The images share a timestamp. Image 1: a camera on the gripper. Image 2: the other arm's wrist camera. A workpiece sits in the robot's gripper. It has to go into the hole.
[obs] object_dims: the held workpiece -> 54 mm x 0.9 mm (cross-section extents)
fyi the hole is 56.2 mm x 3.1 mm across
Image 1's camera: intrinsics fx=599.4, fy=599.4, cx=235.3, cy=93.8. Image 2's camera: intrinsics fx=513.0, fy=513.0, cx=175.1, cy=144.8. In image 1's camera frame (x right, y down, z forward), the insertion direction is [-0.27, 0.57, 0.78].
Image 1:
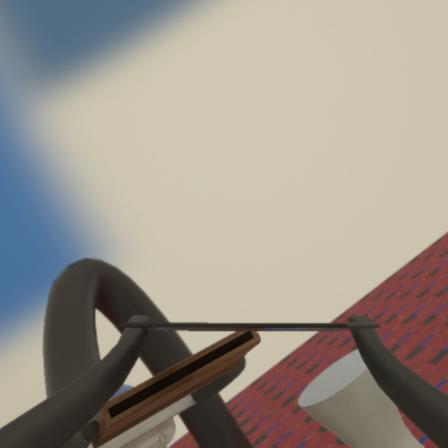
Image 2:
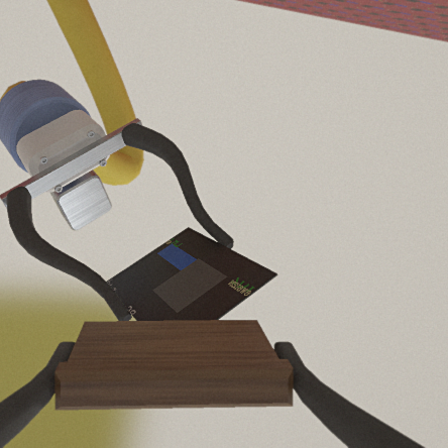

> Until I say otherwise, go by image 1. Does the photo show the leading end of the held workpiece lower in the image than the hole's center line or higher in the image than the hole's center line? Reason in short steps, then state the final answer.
Tip at x=249, y=329, hole at x=185, y=371
Gap along the axis ≈ 17.2 mm
Pushed straight in, it lands at x=236, y=342
Its miss has a component of 32.3 px up in the image
Scale that way ≈ 3.01 px/mm
Offset = 32.3 / 3.01 = 10.7 mm
Answer: Higher
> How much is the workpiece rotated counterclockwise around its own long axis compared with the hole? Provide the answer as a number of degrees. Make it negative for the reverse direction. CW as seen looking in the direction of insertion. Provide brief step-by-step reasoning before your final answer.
Across its tip, its midline runs from x=174, y=329 to x=325, y=329
Matched to the hole, that would run from x=182, y=368 to x=314, y=292
So it's rolled about 28° clockwise
Answer: -28
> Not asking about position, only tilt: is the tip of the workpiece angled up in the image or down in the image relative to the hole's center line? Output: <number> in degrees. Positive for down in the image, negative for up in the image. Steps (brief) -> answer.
Tip at x=249, y=329
50 mm back along its center line: x=249, y=327
If it were straight, that would be at x=301, y=281
The difference has a component of 46.1 px down in the image
At about 3.77 px/mm, that's 46.1 / 3.77 = 12.2 mm
Its rear end leans asin(12.2 / 50) = 14° that way, so its tip points up in the image
Answer: -14
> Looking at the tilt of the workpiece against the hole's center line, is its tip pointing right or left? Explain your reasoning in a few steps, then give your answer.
Tip at x=249, y=329
50 mm back along its center line: x=249, y=327
If it were straight, that would be at x=301, y=281
The difference has a component of 49.5 px left
At about 3.54 px/mm, that's 49.5 / 3.54 = 14.0 mm
Its rear end leans asin(14.0 / 50) = 16° that way, so its tip points right
Answer: Right
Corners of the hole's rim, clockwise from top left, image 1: x=107, y=409, x=250, y=329, x=254, y=337, x=111, y=418
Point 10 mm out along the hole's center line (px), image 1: x=191, y=364
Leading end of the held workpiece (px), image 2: x=225, y=314
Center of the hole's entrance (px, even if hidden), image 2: x=171, y=330
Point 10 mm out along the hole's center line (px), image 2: x=170, y=320
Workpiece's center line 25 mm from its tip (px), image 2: x=197, y=292
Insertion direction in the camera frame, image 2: [0.03, 0.00, -1.00]
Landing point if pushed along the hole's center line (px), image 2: x=231, y=330
